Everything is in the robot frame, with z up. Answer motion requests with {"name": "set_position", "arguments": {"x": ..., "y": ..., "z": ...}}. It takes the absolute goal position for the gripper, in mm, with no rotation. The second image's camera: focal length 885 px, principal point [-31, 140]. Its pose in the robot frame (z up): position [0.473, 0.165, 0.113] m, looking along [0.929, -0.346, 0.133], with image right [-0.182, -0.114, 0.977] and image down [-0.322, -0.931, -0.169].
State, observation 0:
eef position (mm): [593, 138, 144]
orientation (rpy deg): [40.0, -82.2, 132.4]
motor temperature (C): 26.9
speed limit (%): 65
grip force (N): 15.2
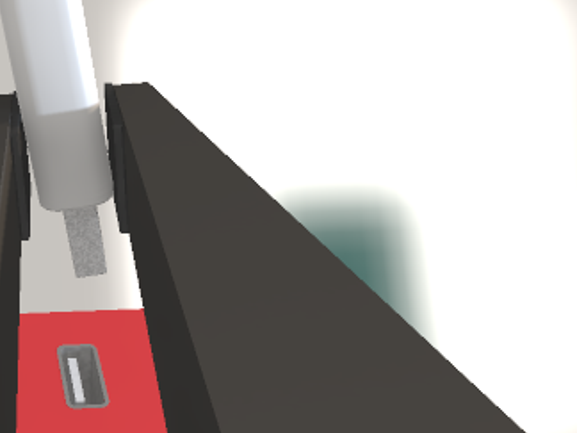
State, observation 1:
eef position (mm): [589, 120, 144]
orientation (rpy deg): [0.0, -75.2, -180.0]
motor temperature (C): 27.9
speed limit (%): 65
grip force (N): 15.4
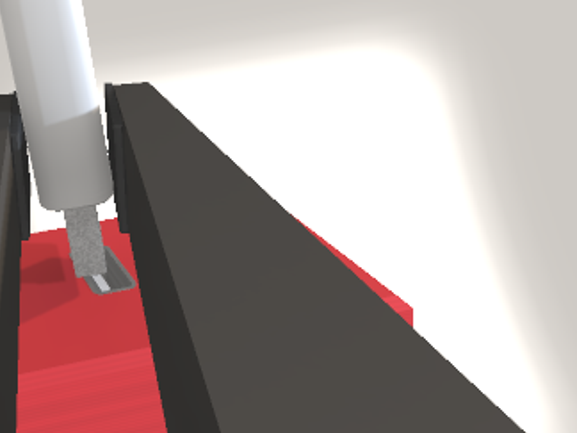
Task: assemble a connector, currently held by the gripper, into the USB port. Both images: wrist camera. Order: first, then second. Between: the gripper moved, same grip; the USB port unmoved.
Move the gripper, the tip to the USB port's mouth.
{"name": "set_position", "arguments": {"x": 587, "y": 119, "z": 145}}
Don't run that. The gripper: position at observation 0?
[593, 138, 144]
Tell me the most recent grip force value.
15.4 N
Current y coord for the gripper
120
